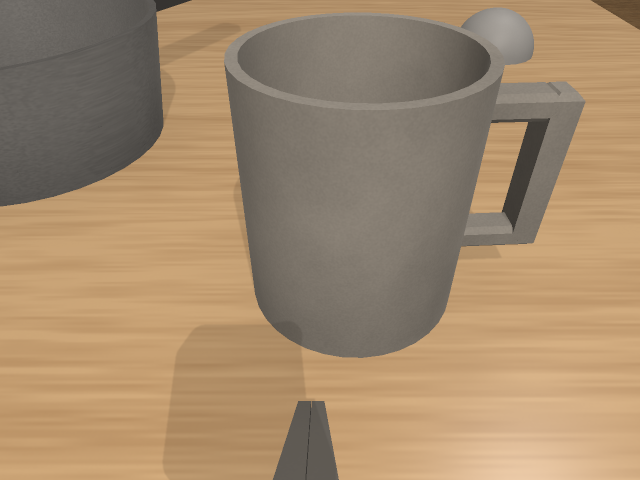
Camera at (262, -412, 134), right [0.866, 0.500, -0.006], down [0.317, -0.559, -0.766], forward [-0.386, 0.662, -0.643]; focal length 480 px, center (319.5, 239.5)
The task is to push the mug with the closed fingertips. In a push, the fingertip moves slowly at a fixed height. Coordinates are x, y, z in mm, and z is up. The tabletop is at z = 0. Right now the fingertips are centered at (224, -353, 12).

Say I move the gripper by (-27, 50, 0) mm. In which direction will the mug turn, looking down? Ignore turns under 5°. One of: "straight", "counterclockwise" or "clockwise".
clockwise

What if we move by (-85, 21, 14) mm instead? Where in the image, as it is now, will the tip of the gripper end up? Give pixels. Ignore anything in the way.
(134, 236)

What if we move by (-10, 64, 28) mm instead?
(383, 204)

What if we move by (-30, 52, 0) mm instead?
(313, 267)

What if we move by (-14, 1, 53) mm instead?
(253, 254)

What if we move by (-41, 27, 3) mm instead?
(246, 293)
